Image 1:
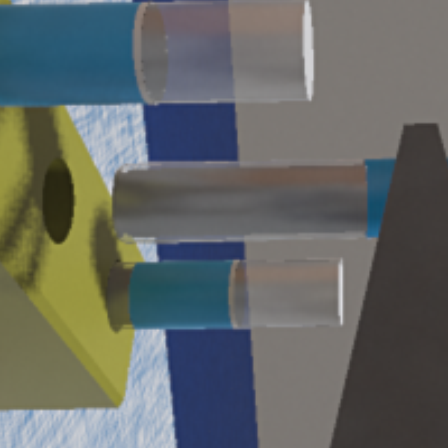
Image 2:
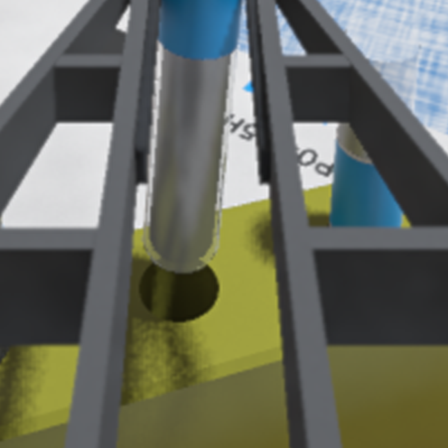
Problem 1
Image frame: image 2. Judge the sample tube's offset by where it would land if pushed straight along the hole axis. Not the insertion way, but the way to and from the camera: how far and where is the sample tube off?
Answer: 1 mm too close to the camera
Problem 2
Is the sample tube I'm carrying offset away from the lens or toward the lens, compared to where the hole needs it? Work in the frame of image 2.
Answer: It's offset toward the lens.
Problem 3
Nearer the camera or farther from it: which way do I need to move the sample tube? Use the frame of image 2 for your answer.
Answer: Farther from it.
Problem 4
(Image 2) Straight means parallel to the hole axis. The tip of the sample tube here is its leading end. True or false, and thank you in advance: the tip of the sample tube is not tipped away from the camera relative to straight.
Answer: True
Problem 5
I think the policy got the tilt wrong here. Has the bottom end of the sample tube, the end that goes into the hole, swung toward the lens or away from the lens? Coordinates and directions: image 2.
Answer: toward
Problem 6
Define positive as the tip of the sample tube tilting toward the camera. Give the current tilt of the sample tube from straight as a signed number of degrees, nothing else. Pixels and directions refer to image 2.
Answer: 4
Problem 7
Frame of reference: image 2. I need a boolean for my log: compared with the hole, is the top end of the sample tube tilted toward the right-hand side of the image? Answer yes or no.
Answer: yes
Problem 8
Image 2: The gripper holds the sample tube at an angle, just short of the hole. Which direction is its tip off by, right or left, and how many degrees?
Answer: Left, 4 degrees
